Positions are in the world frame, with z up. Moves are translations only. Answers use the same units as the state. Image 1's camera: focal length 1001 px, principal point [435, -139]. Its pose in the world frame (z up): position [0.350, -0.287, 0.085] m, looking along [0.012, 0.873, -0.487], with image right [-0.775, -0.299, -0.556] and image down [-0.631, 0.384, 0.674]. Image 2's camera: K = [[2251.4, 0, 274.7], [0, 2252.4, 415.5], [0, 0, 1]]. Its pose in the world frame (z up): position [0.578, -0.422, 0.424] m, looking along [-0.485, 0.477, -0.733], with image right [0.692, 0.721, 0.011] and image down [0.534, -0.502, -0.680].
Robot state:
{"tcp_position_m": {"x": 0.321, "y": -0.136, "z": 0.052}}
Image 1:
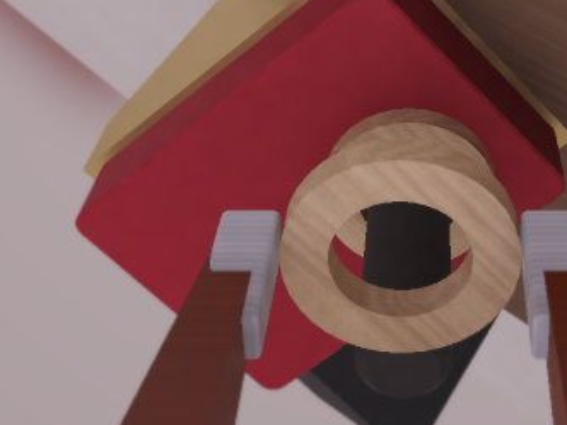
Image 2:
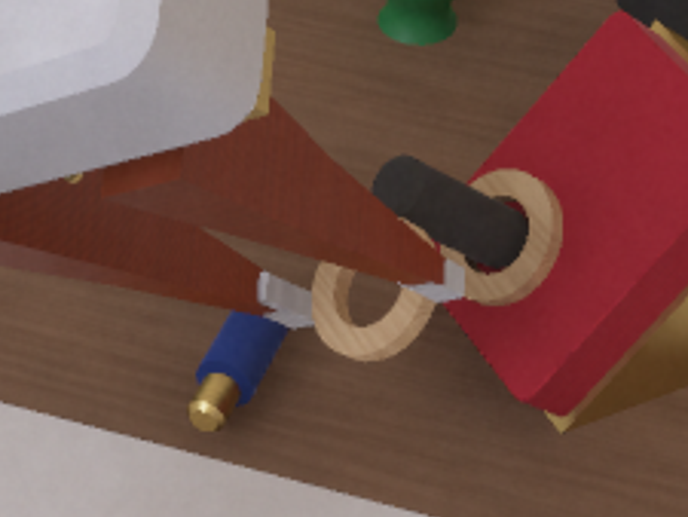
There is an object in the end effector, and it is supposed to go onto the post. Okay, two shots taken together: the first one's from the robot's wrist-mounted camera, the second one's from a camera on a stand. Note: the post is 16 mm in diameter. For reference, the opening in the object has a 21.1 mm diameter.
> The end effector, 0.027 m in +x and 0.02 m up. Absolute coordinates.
{"x": 0.348, "y": -0.136, "z": 0.072}

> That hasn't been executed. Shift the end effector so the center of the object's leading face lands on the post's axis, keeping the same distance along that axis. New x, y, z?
{"x": 0.305, "y": -0.118, "z": 0.065}
